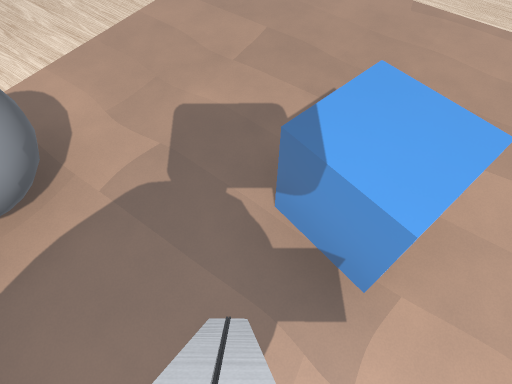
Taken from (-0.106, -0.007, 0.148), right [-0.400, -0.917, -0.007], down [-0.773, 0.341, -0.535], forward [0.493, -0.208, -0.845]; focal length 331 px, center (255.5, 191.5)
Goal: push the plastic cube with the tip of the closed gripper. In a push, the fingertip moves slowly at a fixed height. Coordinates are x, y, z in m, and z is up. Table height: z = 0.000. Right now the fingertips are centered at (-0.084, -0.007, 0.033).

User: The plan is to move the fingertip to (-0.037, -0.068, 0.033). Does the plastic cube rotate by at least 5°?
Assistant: Yes.

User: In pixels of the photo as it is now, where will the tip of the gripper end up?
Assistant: (322, 162)

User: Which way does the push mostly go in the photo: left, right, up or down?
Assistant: up

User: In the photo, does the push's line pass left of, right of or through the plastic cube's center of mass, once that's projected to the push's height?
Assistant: Left of it
